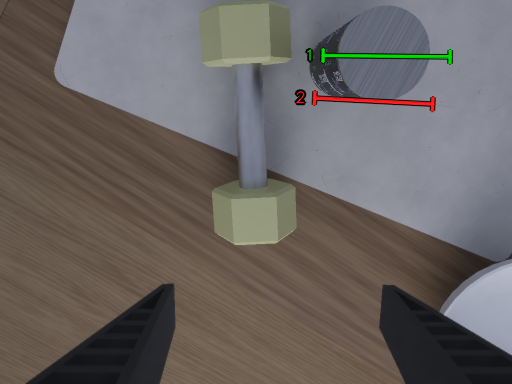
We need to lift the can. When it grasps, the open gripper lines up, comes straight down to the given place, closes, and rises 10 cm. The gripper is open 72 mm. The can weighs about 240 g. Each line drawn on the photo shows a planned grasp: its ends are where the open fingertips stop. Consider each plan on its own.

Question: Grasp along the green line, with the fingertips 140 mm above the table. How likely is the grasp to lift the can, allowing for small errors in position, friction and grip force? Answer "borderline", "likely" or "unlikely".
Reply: unlikely

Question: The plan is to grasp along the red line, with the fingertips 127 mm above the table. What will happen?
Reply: It slips out as the fingers close.
